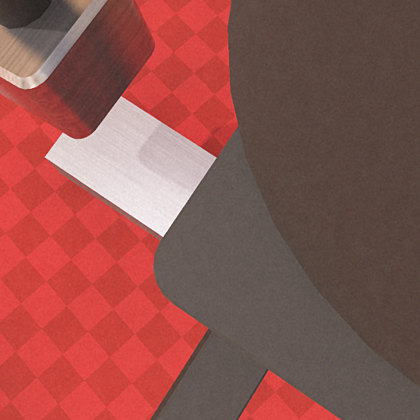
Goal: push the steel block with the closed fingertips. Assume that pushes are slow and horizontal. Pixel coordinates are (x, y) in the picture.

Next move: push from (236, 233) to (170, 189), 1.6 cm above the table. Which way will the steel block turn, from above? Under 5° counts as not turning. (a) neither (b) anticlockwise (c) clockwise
a
